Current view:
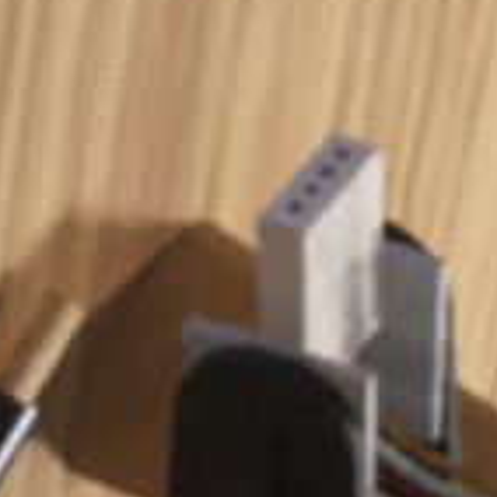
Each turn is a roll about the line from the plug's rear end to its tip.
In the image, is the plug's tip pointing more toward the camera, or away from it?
toward

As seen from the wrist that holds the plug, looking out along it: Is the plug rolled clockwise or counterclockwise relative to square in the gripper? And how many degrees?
counterclockwise, 6°
